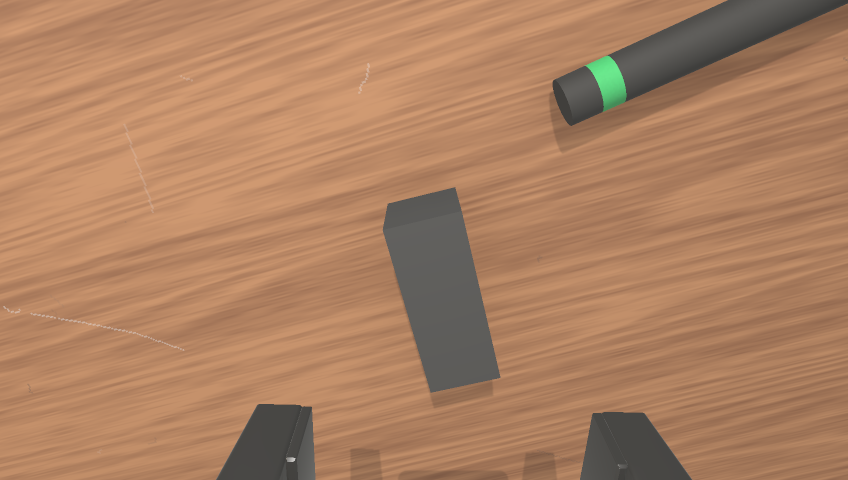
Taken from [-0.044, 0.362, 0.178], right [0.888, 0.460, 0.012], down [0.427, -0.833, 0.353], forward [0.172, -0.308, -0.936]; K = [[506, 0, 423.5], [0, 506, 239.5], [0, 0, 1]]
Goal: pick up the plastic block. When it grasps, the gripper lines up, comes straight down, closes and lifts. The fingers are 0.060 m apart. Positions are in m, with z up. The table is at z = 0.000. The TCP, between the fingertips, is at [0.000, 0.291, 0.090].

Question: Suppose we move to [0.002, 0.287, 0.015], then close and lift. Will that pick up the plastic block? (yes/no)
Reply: yes
